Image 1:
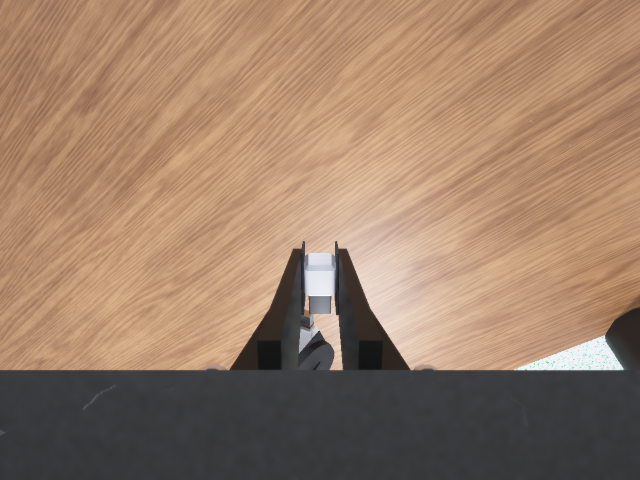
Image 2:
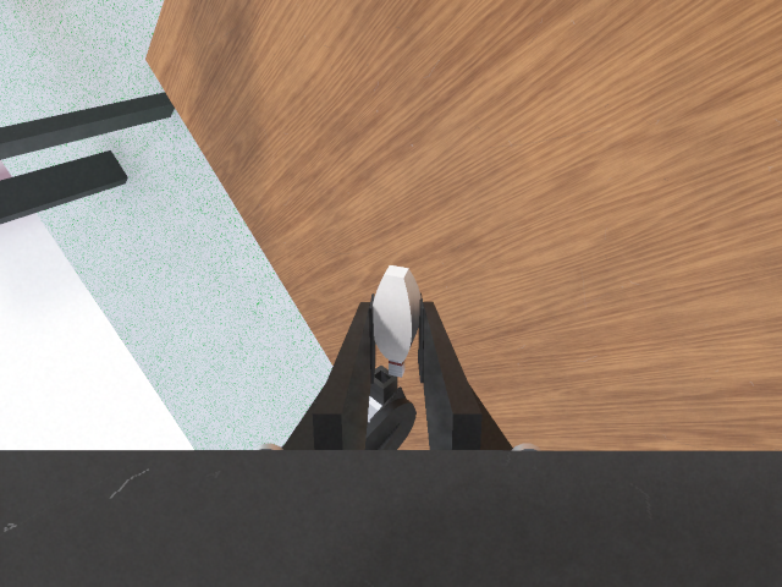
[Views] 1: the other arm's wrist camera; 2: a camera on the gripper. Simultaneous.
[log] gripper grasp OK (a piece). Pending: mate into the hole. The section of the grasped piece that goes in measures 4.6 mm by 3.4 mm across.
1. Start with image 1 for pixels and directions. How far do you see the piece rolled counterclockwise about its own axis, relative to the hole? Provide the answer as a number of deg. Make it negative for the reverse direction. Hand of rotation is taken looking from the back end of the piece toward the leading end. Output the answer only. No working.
+26
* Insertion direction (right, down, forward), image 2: [0.01, 0.79, 0.61]
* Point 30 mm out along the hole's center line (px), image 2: (380, 309)
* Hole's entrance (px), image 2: (382, 376)
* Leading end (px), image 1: (306, 313)
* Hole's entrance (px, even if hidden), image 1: (319, 307)
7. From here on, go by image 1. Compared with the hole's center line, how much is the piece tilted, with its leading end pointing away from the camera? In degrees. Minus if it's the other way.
0
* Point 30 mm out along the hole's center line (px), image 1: (319, 358)
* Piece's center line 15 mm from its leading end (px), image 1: (307, 338)
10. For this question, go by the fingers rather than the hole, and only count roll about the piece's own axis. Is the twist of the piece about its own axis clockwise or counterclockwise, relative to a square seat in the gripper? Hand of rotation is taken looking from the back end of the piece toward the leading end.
Clockwise
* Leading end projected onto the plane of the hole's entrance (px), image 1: (306, 304)
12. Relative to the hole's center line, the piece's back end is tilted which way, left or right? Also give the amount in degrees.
0°
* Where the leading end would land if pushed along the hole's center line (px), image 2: (396, 382)
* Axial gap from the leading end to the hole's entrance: 4.6 mm
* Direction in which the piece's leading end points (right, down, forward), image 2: [0.01, 0.79, 0.61]
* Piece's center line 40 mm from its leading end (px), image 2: (396, 275)
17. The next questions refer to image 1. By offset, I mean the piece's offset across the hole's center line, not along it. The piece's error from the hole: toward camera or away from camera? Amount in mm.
Away from camera, 1.8 mm.
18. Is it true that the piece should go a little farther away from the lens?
No
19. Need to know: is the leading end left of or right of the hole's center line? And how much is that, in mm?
Left, 5.4 mm
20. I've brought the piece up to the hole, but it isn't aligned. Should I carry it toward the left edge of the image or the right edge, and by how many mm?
The right edge, 5.4 mm
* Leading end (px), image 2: (396, 372)
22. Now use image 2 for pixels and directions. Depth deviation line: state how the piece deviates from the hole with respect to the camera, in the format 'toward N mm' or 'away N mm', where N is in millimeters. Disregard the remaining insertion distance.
toward 2.7 mm
